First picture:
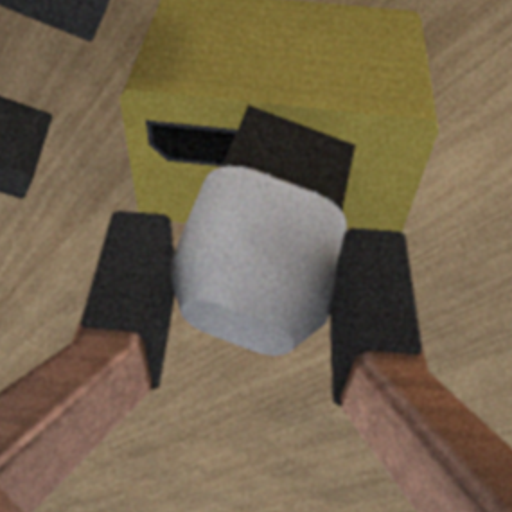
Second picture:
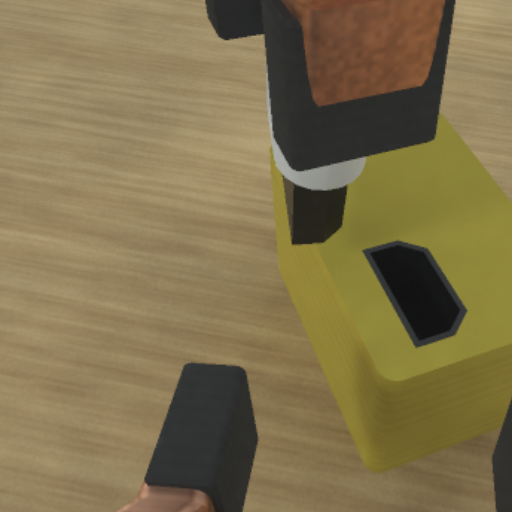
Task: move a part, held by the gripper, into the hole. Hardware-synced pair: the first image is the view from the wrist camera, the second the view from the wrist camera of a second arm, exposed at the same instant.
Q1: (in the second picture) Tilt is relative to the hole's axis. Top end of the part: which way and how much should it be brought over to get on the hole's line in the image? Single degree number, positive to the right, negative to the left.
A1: -4°
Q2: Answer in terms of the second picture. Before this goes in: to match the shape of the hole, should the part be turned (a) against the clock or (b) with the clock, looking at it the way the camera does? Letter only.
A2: a
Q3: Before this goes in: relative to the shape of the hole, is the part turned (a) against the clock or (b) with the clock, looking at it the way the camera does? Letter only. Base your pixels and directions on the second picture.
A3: b
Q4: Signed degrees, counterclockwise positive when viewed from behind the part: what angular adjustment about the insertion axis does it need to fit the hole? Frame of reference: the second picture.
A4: +12
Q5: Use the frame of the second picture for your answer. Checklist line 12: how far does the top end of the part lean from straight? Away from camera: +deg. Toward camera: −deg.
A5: -7°
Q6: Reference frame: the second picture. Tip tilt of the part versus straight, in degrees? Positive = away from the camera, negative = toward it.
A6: +7°
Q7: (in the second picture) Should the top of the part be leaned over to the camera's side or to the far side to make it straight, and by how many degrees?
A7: To the far side, 7 degrees.
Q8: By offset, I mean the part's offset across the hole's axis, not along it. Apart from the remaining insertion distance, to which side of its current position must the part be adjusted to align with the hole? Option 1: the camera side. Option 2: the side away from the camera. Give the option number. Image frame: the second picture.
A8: 1
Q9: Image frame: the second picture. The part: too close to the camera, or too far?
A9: Too far
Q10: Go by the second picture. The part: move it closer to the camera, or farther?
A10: Closer
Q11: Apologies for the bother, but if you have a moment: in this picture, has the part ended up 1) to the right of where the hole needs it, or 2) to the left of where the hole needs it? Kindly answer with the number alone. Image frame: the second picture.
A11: 2
